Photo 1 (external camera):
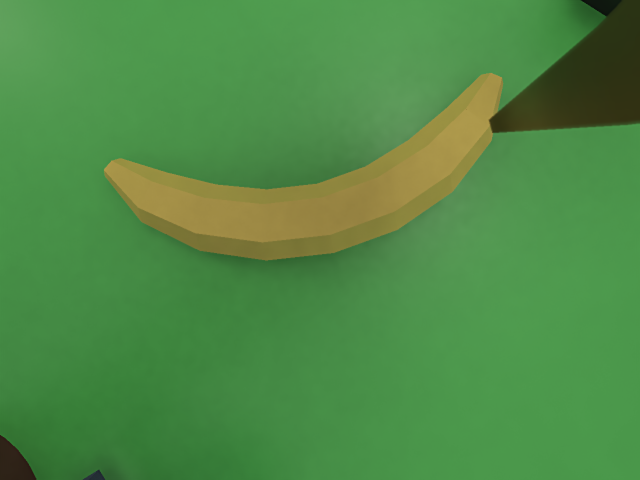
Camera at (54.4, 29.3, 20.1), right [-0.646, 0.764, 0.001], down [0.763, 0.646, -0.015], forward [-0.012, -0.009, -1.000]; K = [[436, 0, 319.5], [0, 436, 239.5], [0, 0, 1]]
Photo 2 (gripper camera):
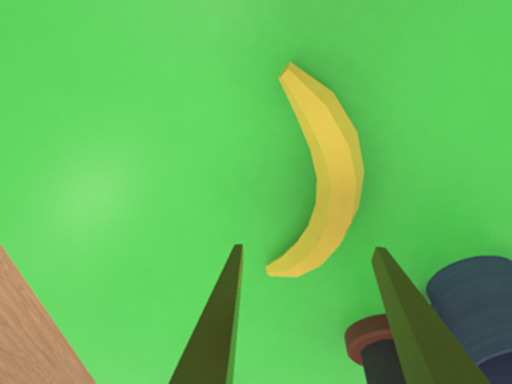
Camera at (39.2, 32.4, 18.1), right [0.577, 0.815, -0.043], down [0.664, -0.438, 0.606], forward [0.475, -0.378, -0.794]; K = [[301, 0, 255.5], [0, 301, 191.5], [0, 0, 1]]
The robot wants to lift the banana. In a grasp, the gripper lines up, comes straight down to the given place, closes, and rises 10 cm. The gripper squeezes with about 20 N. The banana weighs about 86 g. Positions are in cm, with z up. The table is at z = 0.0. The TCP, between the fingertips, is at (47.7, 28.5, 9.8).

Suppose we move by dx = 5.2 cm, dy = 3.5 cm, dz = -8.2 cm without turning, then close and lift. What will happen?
A finger hits the banana on the way in.
